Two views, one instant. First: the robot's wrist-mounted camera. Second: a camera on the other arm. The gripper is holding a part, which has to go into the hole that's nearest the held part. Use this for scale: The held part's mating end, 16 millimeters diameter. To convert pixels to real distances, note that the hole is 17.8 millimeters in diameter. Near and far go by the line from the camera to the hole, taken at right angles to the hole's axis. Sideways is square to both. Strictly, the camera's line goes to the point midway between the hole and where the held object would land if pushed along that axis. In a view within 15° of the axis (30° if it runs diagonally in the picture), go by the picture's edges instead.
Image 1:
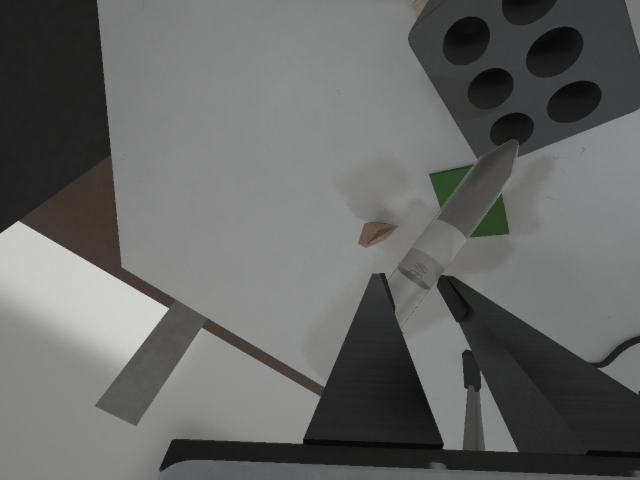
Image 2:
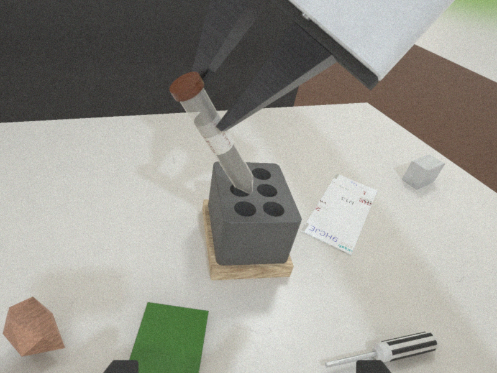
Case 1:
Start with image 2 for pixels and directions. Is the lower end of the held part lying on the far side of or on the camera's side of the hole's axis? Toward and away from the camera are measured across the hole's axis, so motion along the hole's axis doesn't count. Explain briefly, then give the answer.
Image 2: leading end at (250, 191), hole at (245, 208)
Image 1: leading end at (514, 142), hole at (511, 131)
Let g be the gap along the axis, d the offset away from image 2's camera, and s the offset to the right in image 2
s ≈ 1.0 mm
In image 2 it looks 13.4 mm out along the axis: 0.76 g + 0.65 d = 13.4
In image 1 it looks 5.0 mm out along the axis: 0.48 g - 0.88 d = 5.0
Solving: g = 15.3 mm, d = 2.7 mm
So: far side
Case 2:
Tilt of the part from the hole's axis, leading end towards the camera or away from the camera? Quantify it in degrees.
away, 16°
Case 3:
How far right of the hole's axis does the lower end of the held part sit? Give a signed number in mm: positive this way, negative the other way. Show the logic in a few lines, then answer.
Leading end at (250, 191), hole at (245, 208)
Gap along the axis ≈ 15.3 mm
Pushed straight in, it lands at (246, 206)
Its miss has a component of 1.3 px right
Scale that way ≈ 1.28 px/mm
Offset = 1.3 / 1.28 = 1.0 mm
So: 1.0
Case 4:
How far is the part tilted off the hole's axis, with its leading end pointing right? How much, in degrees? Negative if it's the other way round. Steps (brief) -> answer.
Leading end at (250, 191)
50 mm back along its center line: (222, 145)
If it were straight, that would be at (262, 134)
The difference has a component of 36.8 px left
At about 1.49 px/mm, that's 36.8 / 1.49 = 24.7 mm
Its rear end leans asin(24.7 / 50) = 30° that way, so its leading end points right
So: 30
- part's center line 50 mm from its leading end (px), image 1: (448, 231)
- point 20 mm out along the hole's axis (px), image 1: (512, 154)
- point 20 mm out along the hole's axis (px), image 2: (249, 188)
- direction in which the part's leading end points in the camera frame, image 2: [0.37, 0.61, 0.70]
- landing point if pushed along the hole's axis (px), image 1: (513, 125)
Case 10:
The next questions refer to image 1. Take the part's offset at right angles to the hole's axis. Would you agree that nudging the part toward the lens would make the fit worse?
Yes
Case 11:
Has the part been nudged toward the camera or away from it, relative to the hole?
Toward it
